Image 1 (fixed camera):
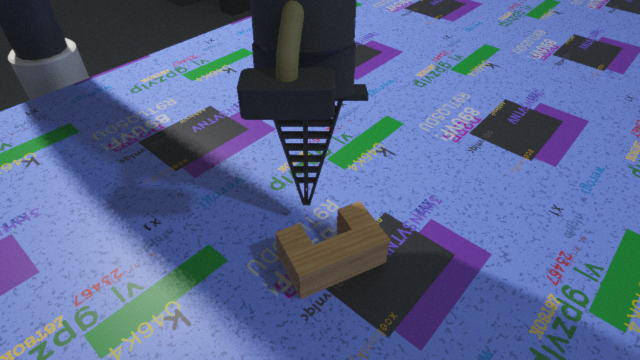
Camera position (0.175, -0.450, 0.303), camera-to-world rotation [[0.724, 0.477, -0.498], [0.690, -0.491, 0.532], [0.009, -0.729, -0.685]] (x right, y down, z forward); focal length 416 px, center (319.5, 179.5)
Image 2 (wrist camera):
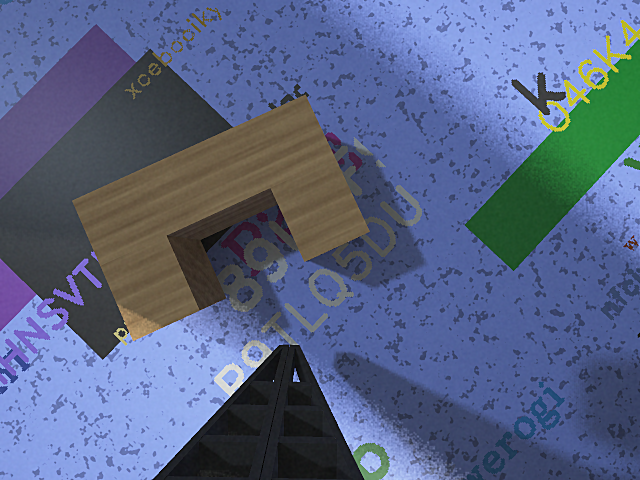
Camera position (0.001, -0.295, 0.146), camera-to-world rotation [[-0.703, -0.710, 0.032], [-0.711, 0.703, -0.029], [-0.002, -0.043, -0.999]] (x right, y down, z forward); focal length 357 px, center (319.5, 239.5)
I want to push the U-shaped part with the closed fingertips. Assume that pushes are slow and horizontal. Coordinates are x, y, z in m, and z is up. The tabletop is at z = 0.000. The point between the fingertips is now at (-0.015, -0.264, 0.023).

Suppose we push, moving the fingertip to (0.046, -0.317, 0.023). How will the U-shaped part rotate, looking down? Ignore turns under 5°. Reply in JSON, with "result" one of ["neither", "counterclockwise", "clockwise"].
{"result": "counterclockwise"}

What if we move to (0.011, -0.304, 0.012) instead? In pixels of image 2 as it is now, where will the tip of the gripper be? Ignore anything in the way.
(317, 219)

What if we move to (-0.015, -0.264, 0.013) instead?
(291, 346)
